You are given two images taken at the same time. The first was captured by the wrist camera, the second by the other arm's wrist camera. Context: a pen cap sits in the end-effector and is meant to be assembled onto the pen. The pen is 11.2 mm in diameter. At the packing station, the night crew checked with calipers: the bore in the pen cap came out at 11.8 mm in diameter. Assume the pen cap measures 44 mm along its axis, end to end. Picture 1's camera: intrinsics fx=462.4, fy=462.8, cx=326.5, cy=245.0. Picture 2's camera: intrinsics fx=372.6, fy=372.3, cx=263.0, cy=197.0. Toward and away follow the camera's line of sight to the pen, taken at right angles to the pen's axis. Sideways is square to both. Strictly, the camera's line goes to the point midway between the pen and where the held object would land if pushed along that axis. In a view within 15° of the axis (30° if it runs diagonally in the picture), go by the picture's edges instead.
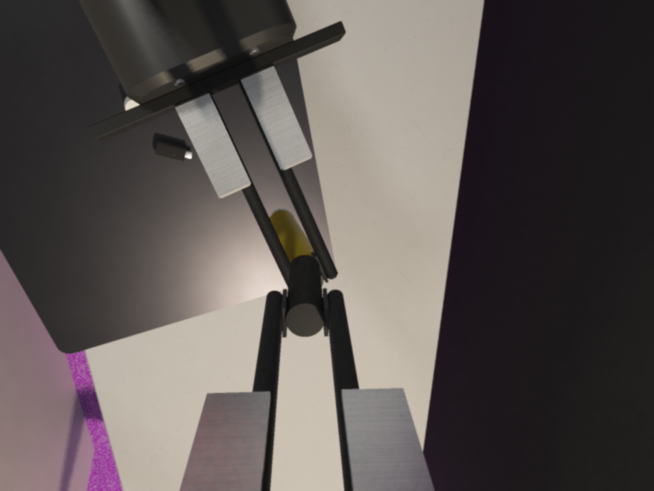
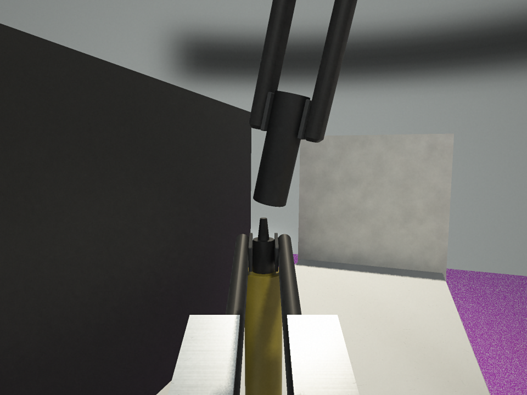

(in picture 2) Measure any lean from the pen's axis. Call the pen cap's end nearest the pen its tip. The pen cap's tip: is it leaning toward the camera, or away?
away
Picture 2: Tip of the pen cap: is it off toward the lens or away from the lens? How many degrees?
Away from the lens, 5°
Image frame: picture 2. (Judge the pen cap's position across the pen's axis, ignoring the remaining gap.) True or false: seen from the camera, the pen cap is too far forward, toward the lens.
True
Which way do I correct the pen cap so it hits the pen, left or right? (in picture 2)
left
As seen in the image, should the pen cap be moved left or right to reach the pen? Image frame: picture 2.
Left
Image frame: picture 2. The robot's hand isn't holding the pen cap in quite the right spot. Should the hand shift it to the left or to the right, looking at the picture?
It should shift it to the left.
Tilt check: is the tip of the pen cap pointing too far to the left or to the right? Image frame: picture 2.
left
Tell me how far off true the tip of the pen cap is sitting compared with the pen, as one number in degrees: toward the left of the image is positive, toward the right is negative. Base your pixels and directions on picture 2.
12°
